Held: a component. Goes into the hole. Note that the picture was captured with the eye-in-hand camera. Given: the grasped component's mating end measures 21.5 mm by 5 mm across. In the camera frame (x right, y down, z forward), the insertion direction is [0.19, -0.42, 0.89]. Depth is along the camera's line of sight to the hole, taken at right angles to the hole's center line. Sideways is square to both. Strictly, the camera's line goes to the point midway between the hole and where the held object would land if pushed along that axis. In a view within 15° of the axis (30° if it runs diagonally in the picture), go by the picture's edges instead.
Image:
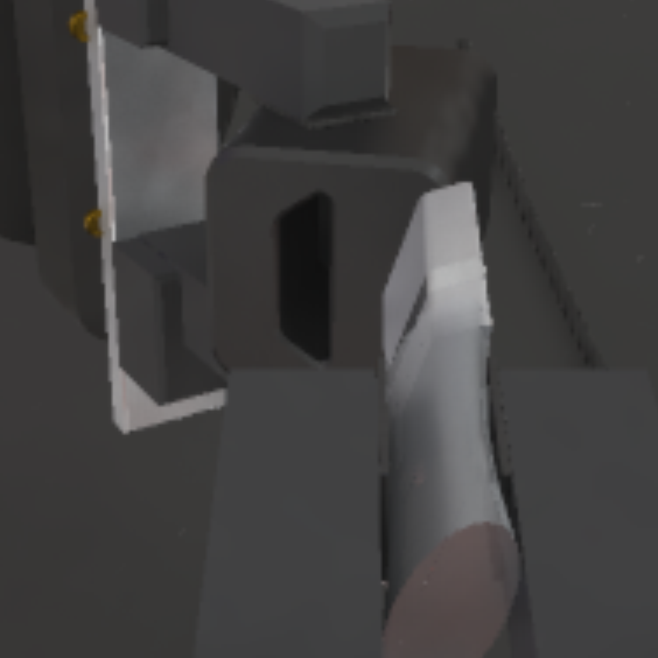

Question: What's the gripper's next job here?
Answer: Swing the component's back end 14° left and 6° towards the camera, pivoting on its leading end. Turn it 17° counterclockwise, as seen from its back end. Shift the component 11.3 mm left and 14.4 mm away from the camera. Then guide it straight in.
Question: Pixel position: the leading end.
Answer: x=421, y=250
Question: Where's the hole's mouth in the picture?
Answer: x=303, y=281
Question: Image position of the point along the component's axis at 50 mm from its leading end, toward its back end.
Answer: x=444, y=567
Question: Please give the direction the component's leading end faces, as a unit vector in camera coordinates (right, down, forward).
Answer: [0.01, -0.59, 0.81]
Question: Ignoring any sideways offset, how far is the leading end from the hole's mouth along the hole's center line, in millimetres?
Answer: 8.4 mm
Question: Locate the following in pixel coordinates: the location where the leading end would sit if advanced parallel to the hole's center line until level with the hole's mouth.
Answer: x=431, y=224
